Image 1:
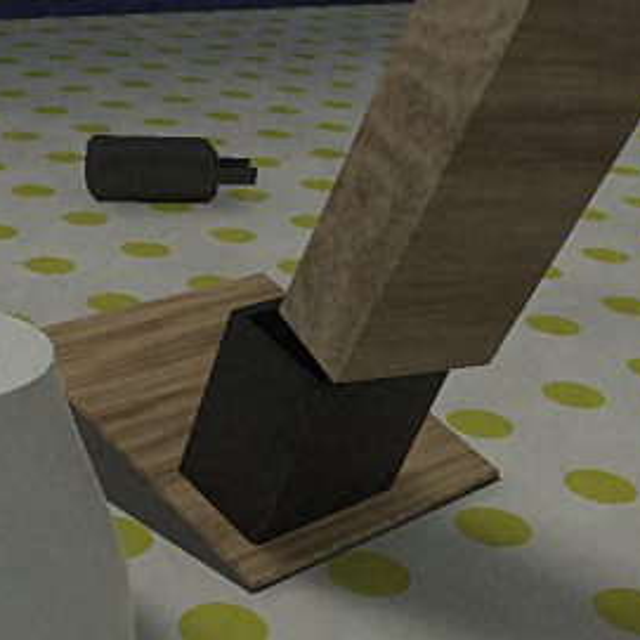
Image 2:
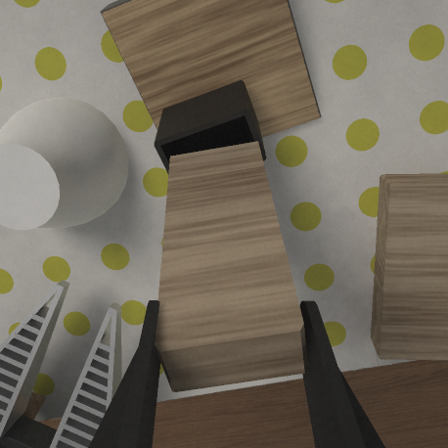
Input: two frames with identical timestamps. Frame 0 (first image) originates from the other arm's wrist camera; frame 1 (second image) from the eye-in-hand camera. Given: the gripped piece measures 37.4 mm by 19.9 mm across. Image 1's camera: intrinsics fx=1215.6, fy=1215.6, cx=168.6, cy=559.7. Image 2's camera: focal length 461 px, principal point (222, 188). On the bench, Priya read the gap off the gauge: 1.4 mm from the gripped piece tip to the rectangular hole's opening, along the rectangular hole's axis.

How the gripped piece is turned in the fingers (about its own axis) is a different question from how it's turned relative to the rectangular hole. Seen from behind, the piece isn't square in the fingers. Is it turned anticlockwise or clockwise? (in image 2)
anticlockwise

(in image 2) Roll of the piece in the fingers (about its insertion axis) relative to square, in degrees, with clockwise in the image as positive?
-11°

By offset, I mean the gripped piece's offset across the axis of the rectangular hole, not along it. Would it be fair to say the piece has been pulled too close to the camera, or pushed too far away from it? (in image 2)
pushed

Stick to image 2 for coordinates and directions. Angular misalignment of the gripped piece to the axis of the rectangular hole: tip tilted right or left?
Left

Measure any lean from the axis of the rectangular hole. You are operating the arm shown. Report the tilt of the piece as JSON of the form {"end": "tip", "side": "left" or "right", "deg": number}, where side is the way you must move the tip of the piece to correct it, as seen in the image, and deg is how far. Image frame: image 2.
{"end": "tip", "side": "right", "deg": 2}

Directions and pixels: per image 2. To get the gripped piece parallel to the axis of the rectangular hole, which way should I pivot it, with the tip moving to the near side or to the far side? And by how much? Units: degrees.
3 deg to the far side

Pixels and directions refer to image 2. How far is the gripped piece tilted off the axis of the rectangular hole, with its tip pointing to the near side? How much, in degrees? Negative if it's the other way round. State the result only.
3

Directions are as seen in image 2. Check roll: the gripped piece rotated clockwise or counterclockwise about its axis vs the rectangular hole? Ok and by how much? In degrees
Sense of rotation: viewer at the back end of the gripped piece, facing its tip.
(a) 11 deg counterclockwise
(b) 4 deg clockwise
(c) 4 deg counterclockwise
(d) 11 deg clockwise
d
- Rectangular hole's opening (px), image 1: (351, 326)
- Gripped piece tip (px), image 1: (382, 343)
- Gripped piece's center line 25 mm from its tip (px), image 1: (443, 229)
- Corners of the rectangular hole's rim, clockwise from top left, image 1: (245, 316), (378, 279), (451, 336), (319, 381)
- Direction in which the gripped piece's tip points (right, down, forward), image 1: [-0.29, 0.65, 0.70]
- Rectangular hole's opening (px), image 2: (210, 151)
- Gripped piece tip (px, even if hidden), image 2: (217, 167)
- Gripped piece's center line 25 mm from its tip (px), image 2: (220, 200)
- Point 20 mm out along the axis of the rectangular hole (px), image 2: (210, 173)
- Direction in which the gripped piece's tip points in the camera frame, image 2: [-0.05, -0.55, 0.83]
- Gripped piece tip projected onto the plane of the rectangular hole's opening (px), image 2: (217, 165)
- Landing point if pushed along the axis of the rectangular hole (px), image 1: (380, 349)

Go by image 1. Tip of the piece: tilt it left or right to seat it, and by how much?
Right by 3°

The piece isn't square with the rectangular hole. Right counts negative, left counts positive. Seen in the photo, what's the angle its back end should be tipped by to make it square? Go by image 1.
3°
